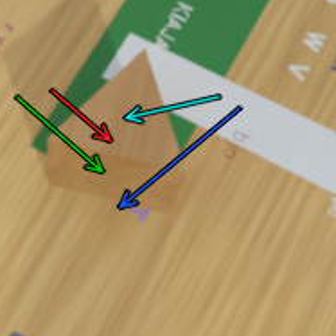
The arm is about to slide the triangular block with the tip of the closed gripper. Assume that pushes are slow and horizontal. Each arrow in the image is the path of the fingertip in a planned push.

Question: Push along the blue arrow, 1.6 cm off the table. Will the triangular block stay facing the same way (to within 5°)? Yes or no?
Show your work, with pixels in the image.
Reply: The push goes from [239, 108] to [120, 206].
In the image, it goes mostly left.
The center of mass is at [122, 143]. Projected to the push's height, it's at [121, 148].
The push's line passes below the center of mass.
Pushing left, below the center of mass, turns it clockwise.
Answer: No
